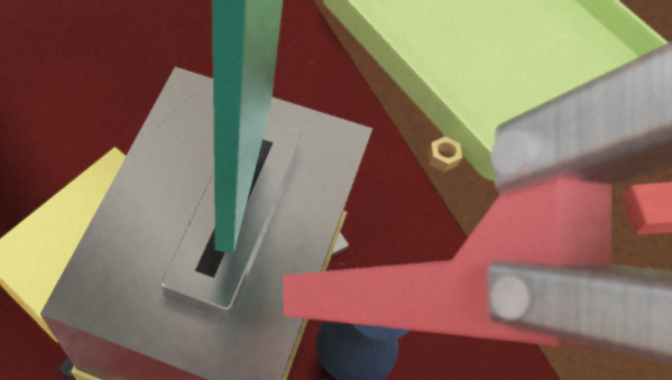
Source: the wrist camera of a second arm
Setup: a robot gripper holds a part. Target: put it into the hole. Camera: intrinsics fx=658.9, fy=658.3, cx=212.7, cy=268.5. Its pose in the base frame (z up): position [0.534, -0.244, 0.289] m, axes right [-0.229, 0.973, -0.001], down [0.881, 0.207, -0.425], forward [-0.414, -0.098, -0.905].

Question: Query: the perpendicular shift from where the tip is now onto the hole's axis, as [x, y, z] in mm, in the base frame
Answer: [0.9, -1.5, 0.0]
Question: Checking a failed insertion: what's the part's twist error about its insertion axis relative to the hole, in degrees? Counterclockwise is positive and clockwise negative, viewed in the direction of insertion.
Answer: 8°
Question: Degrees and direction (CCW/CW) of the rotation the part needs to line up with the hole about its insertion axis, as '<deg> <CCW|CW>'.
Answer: 8 CW
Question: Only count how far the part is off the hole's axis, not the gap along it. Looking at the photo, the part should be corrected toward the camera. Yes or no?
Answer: Yes
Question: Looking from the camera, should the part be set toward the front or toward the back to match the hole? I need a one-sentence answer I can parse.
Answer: It should be set toward the front.
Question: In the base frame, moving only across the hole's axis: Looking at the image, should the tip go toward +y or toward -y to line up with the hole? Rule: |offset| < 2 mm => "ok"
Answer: ok
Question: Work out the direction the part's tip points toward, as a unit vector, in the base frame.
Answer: [-0.01, 0.00, -1.00]
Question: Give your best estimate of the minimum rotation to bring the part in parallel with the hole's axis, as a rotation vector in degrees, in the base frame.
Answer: [0, -1, 0]
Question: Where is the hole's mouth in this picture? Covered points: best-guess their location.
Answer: (235, 203)
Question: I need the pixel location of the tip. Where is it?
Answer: (244, 175)
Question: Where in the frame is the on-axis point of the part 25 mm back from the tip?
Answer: (248, 109)
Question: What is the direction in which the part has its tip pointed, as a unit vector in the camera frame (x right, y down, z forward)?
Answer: [0.01, 0.41, 0.91]
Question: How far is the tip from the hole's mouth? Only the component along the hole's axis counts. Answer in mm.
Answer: 12.6 mm
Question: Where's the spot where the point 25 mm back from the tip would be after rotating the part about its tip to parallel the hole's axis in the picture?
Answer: (249, 108)
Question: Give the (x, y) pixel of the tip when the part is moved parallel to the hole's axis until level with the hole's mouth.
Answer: (242, 201)
